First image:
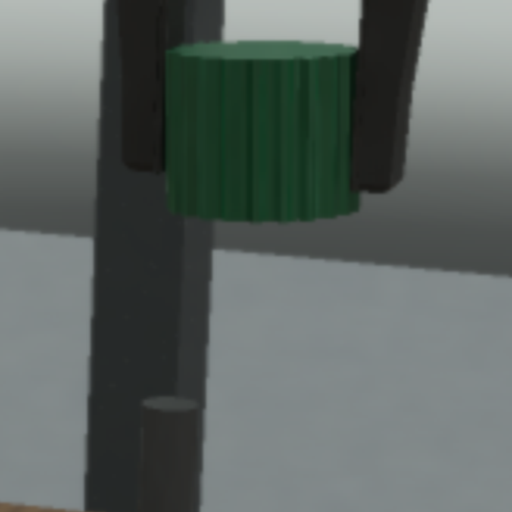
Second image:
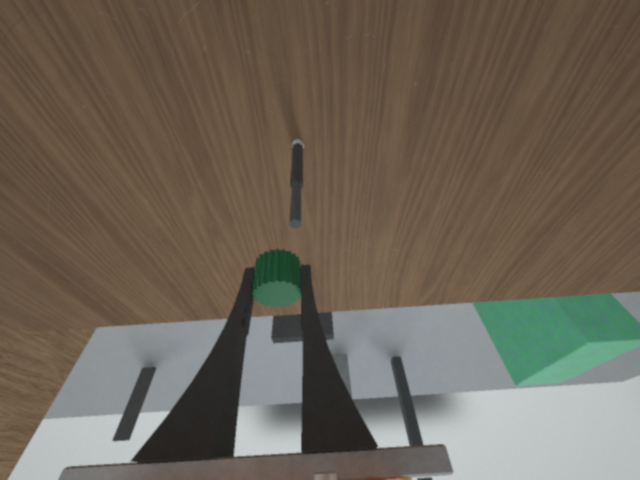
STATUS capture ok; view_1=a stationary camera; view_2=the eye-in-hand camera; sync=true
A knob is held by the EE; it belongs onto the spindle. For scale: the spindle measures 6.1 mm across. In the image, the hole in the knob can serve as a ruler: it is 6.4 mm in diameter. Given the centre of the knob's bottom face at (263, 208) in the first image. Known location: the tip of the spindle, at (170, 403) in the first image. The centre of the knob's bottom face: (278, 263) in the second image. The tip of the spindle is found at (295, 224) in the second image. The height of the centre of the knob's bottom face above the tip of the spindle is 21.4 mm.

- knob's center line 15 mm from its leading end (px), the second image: (277, 291)
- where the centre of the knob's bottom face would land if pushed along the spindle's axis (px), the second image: (280, 231)
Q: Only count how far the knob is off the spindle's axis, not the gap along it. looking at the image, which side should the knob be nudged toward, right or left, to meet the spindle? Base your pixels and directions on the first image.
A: left
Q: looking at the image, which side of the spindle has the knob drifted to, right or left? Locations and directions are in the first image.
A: right
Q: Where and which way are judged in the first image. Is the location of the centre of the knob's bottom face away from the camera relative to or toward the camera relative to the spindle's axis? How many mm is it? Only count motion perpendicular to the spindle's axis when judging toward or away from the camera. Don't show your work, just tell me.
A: away, 2.6 mm
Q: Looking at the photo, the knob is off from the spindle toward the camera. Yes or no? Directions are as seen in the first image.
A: No
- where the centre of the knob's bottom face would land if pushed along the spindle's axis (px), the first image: (253, 402)
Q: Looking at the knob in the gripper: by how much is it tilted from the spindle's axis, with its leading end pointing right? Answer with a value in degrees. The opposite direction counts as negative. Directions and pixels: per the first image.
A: 2.8
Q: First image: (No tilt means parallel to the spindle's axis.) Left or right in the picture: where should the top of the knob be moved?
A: Right
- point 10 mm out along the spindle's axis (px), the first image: (174, 313)
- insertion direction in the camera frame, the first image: [-0.04, 0.97, 0.24]
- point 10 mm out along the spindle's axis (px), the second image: (294, 238)
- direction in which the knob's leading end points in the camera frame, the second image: [-0.10, -0.72, 0.68]
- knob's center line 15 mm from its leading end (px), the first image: (263, 68)
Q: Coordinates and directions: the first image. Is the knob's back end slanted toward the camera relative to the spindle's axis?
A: no
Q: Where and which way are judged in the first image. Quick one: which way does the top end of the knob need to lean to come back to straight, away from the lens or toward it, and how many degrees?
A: Toward the lens, 1.8°
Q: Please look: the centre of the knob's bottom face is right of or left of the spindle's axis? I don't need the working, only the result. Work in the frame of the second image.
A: left
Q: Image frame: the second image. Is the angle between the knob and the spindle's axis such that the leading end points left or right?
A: left
